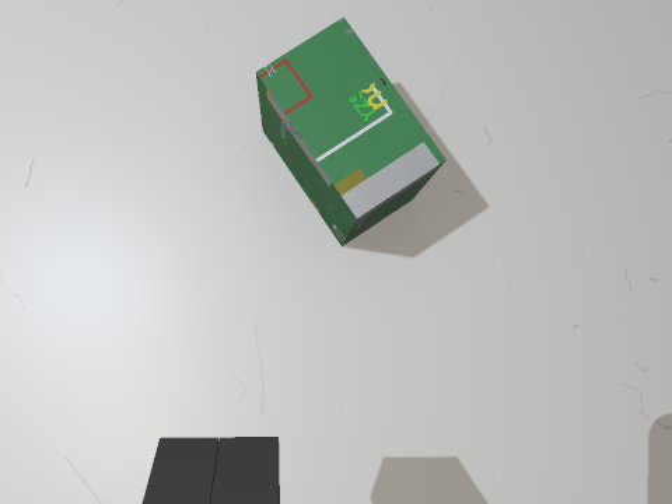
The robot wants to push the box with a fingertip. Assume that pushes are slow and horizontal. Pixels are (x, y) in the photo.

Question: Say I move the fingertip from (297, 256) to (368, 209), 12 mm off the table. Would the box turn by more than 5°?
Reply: Yes

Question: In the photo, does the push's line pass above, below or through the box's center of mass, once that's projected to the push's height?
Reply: Below it

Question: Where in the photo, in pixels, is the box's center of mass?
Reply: (342, 143)

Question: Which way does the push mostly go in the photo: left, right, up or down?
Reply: right
